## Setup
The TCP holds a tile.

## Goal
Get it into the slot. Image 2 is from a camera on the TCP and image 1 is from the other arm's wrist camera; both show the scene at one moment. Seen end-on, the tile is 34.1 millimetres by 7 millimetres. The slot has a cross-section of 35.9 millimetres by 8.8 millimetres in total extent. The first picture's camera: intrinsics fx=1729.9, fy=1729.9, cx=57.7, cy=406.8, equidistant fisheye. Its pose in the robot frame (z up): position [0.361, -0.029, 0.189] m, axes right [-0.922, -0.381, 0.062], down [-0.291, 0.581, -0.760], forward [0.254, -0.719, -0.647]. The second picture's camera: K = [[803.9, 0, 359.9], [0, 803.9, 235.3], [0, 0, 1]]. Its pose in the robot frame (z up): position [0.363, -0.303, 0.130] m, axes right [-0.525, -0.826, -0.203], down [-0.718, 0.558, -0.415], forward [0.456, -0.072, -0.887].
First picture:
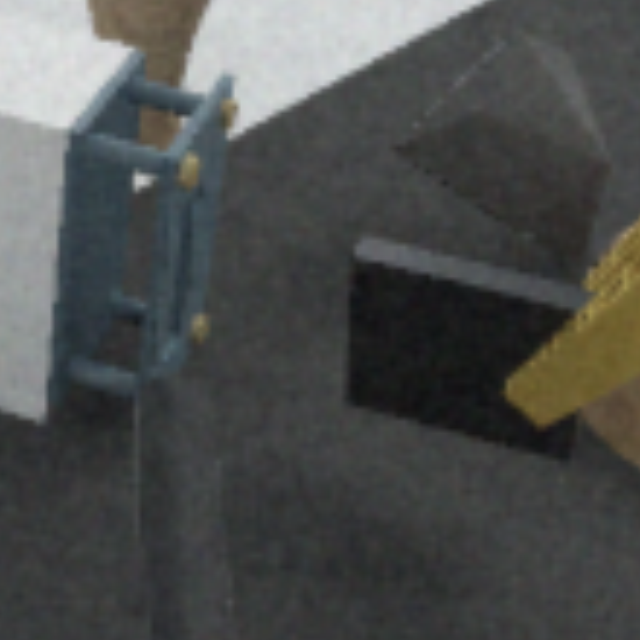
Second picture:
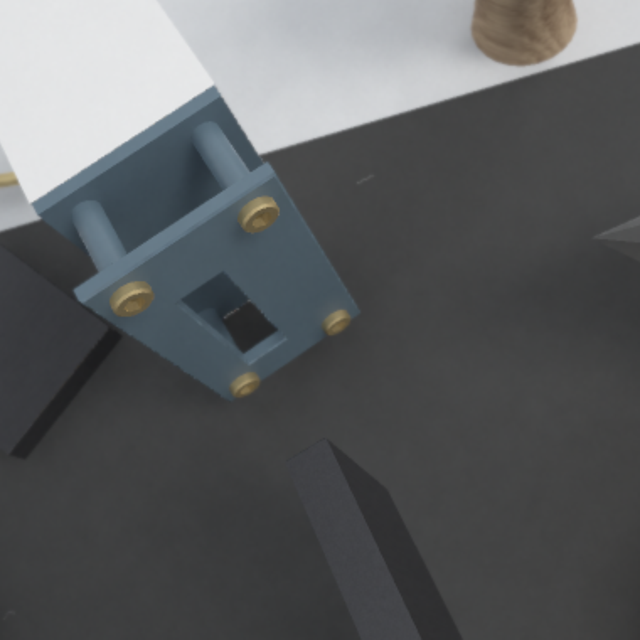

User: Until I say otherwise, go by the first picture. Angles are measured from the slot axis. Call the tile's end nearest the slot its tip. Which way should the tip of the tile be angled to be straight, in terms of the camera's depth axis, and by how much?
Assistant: Toward the camera, 8°
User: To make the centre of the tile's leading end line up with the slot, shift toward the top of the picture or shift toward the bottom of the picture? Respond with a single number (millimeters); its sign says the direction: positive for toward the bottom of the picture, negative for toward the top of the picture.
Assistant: 0.6
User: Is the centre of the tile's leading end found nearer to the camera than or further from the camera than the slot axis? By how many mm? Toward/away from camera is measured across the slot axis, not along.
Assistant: 1.7 mm further
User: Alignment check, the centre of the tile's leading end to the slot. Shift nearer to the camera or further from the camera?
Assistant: nearer
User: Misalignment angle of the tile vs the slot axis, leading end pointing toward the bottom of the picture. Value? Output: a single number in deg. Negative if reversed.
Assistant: 3
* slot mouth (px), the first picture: (182, 274)
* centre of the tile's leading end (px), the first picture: (354, 321)
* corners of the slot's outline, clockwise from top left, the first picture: (200, 183), (180, 336), (165, 361), (185, 206)
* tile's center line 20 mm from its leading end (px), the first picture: (456, 347)
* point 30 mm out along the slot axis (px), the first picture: (334, 319)
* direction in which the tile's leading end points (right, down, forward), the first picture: [-0.89, -0.25, 0.39]
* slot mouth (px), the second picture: (237, 323)
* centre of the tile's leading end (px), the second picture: (341, 476)
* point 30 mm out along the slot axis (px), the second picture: (320, 463)
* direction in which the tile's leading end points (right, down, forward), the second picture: [-0.43, -0.71, 0.56]
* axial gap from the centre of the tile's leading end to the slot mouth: 33.5 mm
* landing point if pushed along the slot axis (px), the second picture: (246, 318)
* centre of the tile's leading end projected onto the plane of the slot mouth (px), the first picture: (185, 272)
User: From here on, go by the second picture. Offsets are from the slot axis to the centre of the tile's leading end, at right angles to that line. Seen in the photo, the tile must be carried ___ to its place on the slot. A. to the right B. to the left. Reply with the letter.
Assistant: B
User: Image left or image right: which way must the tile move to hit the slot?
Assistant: Image left
